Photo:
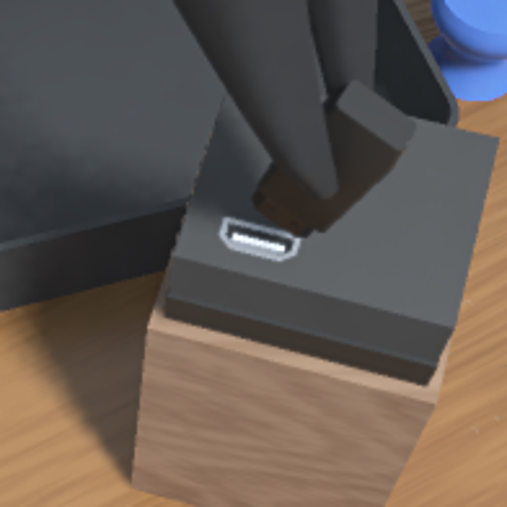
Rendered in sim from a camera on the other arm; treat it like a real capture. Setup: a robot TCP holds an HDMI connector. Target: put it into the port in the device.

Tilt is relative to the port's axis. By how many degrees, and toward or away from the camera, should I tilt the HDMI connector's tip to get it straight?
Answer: 5 degrees, toward the camera.
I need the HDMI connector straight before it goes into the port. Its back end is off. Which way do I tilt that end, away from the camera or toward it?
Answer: Away from the camera.
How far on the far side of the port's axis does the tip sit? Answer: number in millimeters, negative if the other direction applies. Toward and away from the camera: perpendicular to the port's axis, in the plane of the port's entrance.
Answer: 0
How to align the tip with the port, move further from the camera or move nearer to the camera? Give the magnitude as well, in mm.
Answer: 0 mm
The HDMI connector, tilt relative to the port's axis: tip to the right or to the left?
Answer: left
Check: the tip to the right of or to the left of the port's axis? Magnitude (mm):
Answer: right, 3 mm
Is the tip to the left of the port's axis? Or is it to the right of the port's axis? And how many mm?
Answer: right, 3 mm
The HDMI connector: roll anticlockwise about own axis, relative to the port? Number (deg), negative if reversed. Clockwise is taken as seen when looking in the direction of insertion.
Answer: -14
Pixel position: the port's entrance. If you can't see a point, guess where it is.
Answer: (258, 240)
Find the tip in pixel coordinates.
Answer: (280, 216)
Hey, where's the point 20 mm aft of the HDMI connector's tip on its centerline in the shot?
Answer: (320, 174)
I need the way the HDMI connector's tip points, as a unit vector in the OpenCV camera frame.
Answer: [-0.23, 0.21, 0.95]
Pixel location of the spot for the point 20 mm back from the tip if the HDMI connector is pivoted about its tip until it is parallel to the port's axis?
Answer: (293, 159)
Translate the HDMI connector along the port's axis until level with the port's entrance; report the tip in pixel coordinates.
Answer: (273, 244)
